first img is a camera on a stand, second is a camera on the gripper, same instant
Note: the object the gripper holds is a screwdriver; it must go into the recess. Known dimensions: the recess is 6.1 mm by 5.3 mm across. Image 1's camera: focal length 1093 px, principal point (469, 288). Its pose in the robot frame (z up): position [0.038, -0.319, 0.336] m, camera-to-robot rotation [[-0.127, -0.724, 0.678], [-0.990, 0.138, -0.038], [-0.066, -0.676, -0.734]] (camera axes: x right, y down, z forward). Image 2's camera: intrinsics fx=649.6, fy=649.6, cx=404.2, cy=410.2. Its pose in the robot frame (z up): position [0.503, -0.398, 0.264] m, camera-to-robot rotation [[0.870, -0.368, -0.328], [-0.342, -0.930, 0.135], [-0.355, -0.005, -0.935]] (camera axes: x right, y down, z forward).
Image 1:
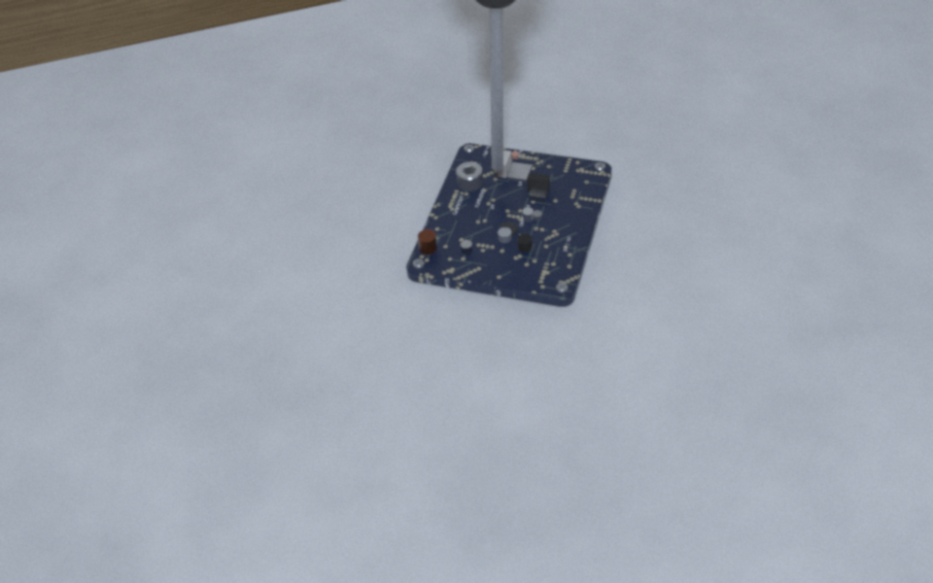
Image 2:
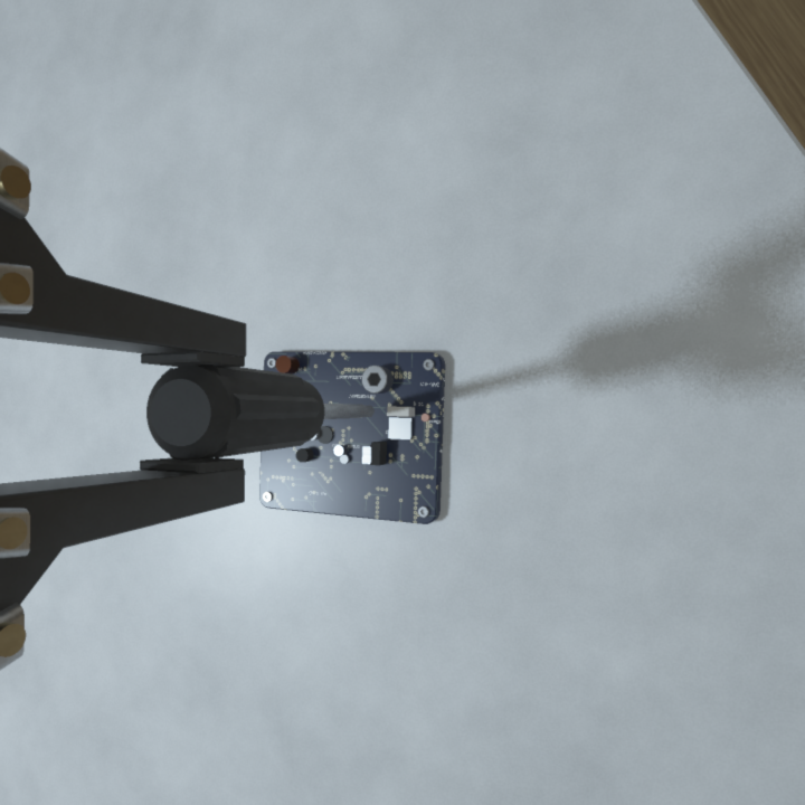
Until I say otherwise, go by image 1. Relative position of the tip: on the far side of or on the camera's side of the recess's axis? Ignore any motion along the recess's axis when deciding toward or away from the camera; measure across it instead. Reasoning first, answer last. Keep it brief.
Image 1: tip at (497, 168), recess at (469, 170)
Image 2: tip at (368, 411), recess at (373, 379)
Let g be the gap along the axis, d the offset away from image 1's camera, and s the offset to the right in image 1
s ≈ 12.6 mm
In image 1 it looks -0.2 mm out along the axis: 0.75 g + 0.66 d - 0.01 s = -0.2
In image 2 it looks 0.4 mm out along the axis: 0.4 g - 0.84 d - 0.37 s = 0.4
Solving: g = 3.7 mm, d = -4.3 mm
So: Camera's side

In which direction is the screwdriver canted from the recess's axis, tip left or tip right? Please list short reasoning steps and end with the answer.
Tip at (497, 168)
50 mm back along its center line: (496, 66)
If it were straight, that would be at (491, 75)
The difference has a component of 5.7 px right
At about 2.44 px/mm, that's 5.7 / 2.44 = 2.3 mm
Its rear end leans asin(2.3 / 50) = 3° that way, so its tip points left
So: Left

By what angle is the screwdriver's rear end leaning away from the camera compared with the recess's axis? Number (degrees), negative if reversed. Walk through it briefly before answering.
Tip at (497, 168)
50 mm back along its center line: (496, 66)
If it were straight, that would be at (491, 75)
The difference has a component of 9.7 px away from the camera
At about 1.47 px/mm, that's 9.7 / 1.47 = 6.6 mm
Its rear end leans asin(6.6 / 50) = 8° that way, so its tip points towards the camera
So: 8

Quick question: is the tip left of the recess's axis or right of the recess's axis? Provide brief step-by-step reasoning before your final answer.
Tip at (497, 168), recess at (469, 170)
Gap along the axis ≈ 3.7 mm
Pushed straight in, it lands at (498, 174)
Its miss has a component of 28.4 px right
Scale that way ≈ 2.25 px/mm
Offset = 28.4 / 2.25 = 12.6 mm
So: Right
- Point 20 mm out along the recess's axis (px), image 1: (466, 135)
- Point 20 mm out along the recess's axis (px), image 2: (353, 376)
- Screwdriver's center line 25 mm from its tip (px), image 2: (350, 411)
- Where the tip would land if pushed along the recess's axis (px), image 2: (372, 411)

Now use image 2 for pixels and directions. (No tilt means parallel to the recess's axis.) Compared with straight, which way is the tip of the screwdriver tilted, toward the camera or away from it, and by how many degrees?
Away from the camera, 8°

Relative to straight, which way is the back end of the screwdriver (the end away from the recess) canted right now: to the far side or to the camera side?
Camera side
